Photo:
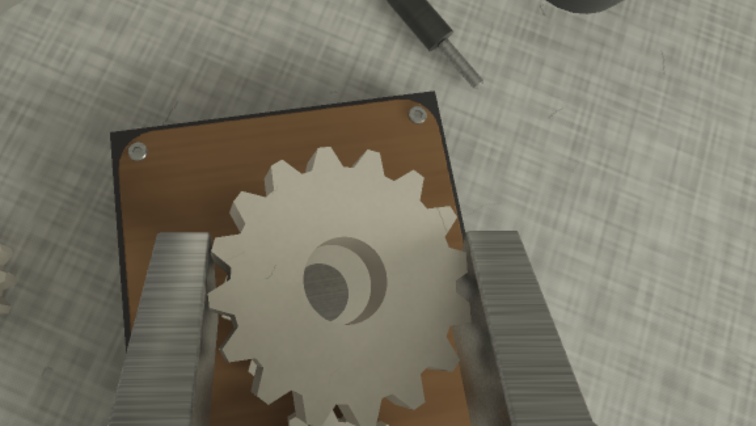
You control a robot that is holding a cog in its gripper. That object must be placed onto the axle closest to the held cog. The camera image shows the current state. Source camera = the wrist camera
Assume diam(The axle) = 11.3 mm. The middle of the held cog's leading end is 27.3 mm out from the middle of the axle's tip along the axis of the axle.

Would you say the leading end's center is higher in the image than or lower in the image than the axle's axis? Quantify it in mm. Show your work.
Leading end at (332, 285), axle at (319, 293)
Gap along the axis ≈ 27.3 mm
Pushed straight on, it lands at (318, 295)
Its miss has a component of 2.3 px toward the bottom of the picture
Scale that way ≈ 5.36 px/mm
Offset = 2.3 / 5.36 = 0.4 mm
=> lower, 0.4 mm
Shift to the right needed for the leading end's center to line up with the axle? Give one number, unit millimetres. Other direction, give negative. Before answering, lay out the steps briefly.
Leading end at (332, 285), axle at (319, 293)
Gap along the axis ≈ 27.3 mm
Pushed straight on, it lands at (318, 295)
Its miss has a component of 0.9 px to the left
Scale that way ≈ 5.14 px/mm
Offset = 0.9 / 5.14 = 0.2 mm
=> 0.2
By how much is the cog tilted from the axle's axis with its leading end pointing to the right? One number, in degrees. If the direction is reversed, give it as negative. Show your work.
Leading end at (332, 285)
10 mm back along its center line: (344, 280)
If it were straight, that would be at (339, 279)
The difference has a component of 5.6 px to the right
At about 6.68 px/mm, that's 5.6 / 6.68 = 0.8 mm
Its rear end leans asin(0.8 / 10) = 5° that way, so its leading end points to the left
=> -5
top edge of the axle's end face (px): (319, 263)
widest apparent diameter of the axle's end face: 60 px
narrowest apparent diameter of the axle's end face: 57 px
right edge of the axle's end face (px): (348, 293)
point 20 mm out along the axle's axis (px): (329, 285)
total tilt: 5 degrees
